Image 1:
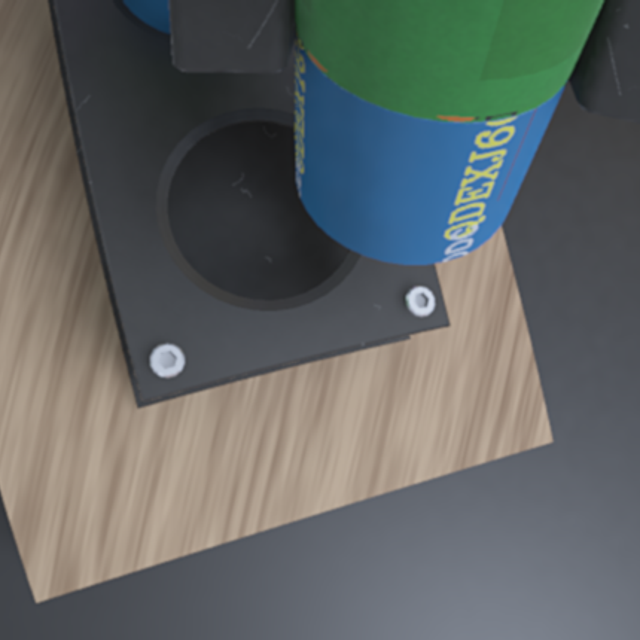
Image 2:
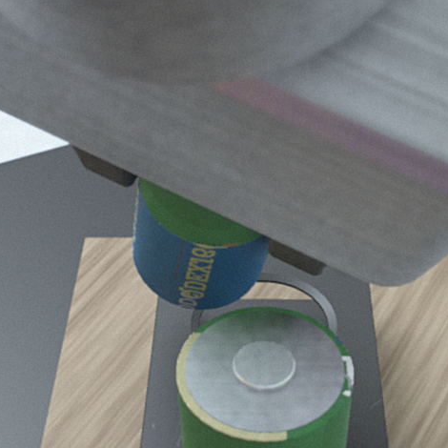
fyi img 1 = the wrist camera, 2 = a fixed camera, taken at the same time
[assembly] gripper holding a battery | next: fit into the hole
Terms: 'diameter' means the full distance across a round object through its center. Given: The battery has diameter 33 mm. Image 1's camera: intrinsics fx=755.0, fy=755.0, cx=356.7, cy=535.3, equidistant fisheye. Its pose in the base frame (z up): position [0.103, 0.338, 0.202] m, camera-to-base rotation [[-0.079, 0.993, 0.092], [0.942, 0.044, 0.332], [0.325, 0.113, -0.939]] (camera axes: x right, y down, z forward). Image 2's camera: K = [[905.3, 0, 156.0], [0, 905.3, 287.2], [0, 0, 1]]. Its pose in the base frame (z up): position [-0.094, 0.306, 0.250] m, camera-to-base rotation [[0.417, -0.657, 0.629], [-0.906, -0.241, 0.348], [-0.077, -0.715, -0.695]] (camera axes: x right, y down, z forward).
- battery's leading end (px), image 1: [405, 174]
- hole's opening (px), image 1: [266, 205]
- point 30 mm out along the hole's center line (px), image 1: [314, 140]
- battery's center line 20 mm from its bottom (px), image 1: [423, 87]
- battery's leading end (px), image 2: [198, 250]
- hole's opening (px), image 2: [263, 322]
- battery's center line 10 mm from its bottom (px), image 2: [202, 230]
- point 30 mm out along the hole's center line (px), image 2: [263, 235]
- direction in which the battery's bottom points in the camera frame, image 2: [-0.07, 0.43, 0.90]
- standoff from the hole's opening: 21 mm
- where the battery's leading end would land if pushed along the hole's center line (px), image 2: [201, 310]
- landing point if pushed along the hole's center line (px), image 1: [358, 213]

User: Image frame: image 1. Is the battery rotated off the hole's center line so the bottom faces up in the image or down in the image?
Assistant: down

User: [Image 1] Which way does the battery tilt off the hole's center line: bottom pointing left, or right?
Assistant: right

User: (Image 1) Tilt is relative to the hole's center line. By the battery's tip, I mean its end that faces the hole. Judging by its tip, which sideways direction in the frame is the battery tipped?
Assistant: Right
